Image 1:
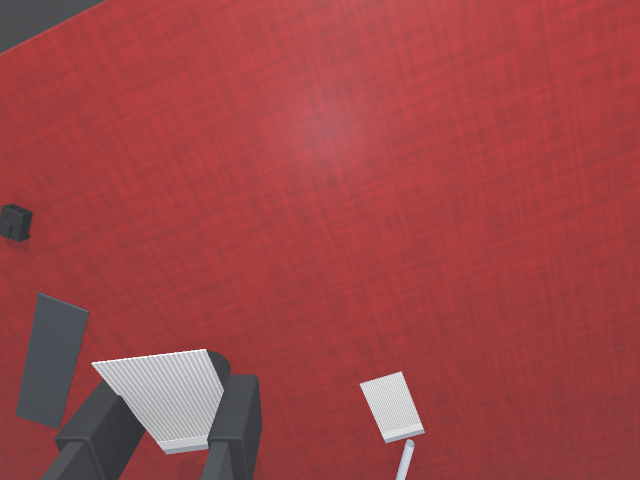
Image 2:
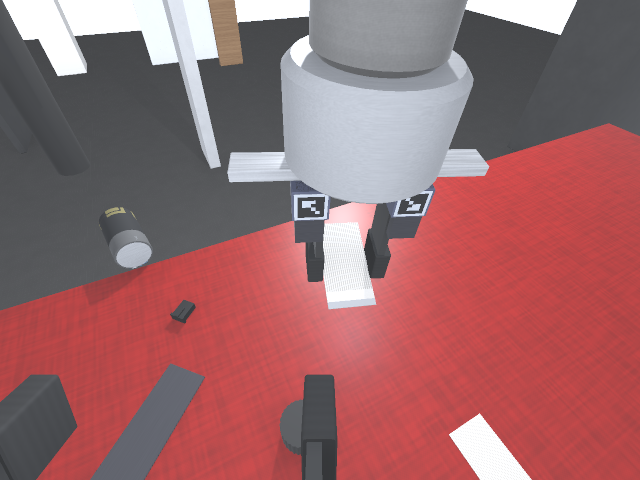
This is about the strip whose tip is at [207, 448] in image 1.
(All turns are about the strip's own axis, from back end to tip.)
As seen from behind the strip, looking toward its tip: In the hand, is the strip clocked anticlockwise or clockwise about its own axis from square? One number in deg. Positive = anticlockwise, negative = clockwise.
5.6
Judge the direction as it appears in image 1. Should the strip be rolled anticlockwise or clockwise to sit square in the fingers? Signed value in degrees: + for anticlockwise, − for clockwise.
-5.6
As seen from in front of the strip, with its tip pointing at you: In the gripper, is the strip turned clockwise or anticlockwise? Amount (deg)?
clockwise, 5.6°
